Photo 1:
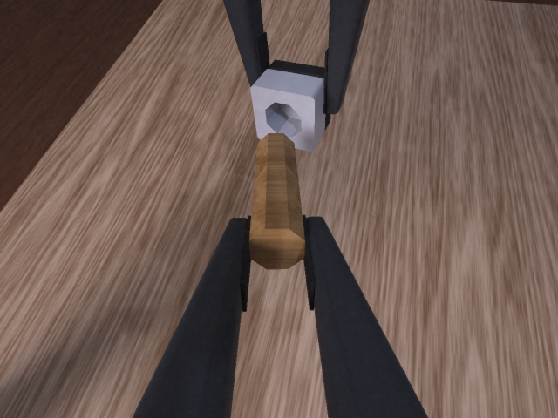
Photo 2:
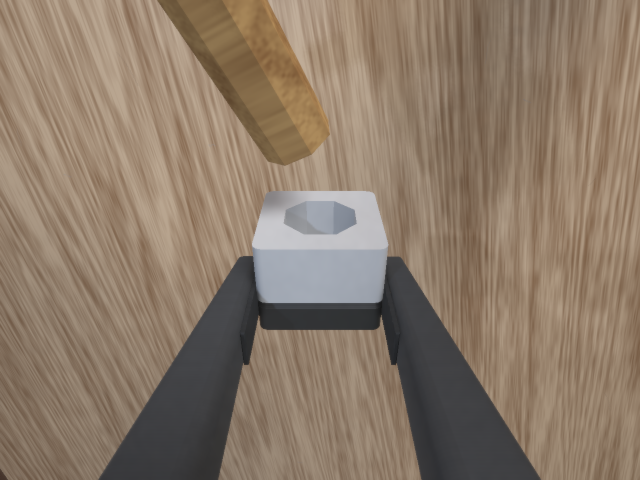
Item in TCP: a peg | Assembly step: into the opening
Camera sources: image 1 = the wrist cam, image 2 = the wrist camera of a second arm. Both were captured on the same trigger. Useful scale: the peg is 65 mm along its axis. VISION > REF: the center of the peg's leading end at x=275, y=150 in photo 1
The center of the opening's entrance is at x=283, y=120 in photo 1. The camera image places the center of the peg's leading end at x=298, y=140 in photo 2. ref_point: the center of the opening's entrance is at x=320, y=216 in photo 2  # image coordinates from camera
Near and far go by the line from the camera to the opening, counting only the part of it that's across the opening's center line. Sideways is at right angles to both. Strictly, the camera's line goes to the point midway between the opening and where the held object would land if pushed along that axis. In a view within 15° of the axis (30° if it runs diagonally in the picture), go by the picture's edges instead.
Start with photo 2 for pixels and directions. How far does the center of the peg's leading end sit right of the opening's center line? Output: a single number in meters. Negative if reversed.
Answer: -0.0053
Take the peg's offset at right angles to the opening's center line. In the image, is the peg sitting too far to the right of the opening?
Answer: No
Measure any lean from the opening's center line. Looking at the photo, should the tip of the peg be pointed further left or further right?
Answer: It should be pointed further left.
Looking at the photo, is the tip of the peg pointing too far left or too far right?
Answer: It's pointing too far right.
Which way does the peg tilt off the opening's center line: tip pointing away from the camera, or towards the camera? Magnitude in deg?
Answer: 15.0° away
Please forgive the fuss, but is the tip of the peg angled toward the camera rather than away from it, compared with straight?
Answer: No
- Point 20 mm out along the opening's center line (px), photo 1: x=265, y=146
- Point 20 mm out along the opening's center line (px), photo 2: x=320, y=142
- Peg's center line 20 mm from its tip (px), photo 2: x=253, y=65
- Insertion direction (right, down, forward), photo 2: [0.00, 0.86, 0.51]
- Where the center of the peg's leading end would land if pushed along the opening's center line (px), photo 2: x=300, y=215
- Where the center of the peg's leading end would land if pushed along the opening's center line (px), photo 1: x=293, y=123
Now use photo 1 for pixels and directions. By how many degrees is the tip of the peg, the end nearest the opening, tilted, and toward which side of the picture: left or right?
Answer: 14.3° to the left
